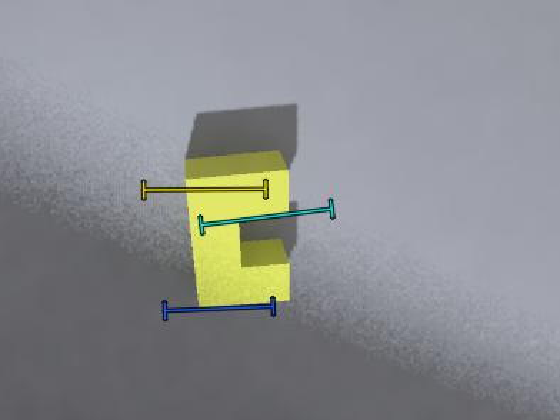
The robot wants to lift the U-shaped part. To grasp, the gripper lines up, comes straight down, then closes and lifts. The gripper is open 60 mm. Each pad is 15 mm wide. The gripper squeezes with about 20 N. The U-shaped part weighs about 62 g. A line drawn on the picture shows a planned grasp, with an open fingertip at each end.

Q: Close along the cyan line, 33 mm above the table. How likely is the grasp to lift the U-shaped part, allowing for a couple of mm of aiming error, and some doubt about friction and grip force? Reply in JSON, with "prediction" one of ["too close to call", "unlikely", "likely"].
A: {"prediction": "unlikely"}
